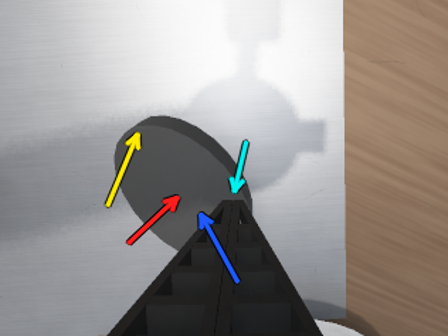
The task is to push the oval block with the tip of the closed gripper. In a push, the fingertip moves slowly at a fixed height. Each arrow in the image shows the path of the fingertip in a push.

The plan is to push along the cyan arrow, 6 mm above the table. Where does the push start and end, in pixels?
From [246, 142] to [234, 190]

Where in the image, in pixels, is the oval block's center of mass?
[189, 187]

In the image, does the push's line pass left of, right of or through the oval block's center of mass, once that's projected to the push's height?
Right of it

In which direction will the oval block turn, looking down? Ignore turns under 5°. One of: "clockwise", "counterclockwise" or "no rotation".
clockwise
